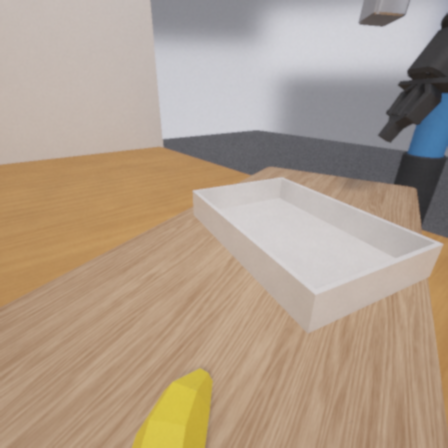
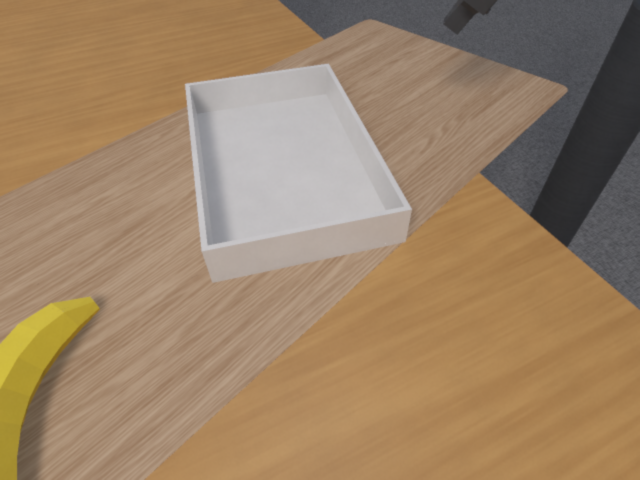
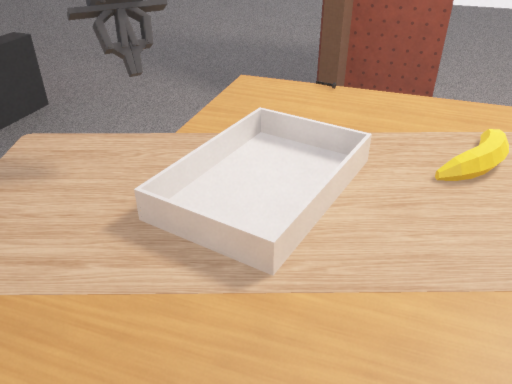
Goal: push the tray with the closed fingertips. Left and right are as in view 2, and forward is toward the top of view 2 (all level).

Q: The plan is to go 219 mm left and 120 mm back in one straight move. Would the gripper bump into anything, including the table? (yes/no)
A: no
